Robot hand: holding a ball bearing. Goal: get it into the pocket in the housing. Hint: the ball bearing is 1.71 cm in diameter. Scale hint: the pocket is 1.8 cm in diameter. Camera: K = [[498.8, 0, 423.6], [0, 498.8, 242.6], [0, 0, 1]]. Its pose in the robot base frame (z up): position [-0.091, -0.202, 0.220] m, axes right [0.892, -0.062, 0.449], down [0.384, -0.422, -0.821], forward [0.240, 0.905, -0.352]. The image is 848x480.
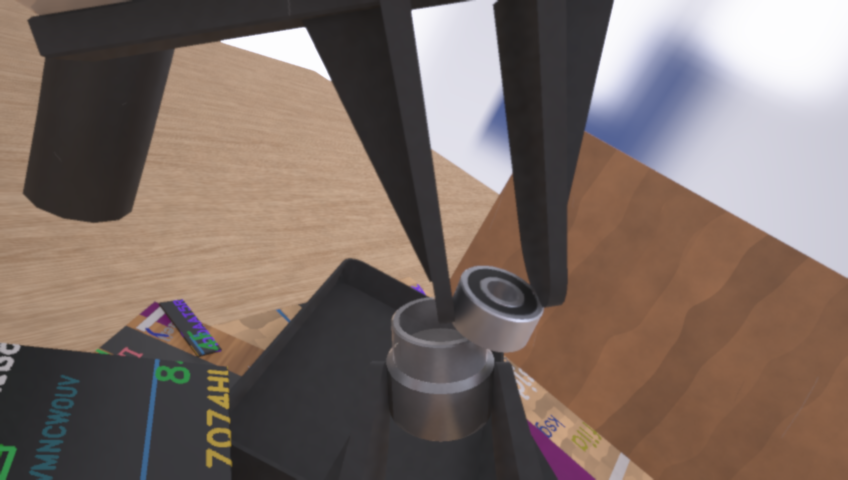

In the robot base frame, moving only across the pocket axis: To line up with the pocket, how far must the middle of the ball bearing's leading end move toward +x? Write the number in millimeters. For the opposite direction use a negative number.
-8.1
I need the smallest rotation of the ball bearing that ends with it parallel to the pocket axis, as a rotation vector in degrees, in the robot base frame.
[-9, -17, -3]
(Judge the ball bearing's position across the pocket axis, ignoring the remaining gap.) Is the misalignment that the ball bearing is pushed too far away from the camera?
No
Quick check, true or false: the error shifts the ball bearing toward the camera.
True
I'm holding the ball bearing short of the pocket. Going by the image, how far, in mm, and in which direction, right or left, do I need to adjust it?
10.2 mm, left
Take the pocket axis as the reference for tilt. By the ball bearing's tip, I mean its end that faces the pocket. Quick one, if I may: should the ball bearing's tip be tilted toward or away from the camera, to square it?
Toward
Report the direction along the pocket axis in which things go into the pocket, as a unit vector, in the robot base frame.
[0.46, -0.05, -0.89]
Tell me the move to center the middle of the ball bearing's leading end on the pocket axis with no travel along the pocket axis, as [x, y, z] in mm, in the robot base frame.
[-8.1, 7.0, -4.6]
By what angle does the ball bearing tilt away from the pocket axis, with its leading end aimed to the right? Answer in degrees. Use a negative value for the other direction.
-18
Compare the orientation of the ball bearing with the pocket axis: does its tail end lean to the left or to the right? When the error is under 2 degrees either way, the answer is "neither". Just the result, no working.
right
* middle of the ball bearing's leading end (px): [488, 321]
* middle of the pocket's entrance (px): [439, 318]
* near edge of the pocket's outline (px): [437, 341]
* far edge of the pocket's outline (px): [441, 299]
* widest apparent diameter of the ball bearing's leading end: 86 px
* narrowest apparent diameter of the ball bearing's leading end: 48 px
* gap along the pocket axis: 3.0 mm
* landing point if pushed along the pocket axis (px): [488, 334]
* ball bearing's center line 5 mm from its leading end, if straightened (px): [489, 299]
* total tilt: 19 degrees
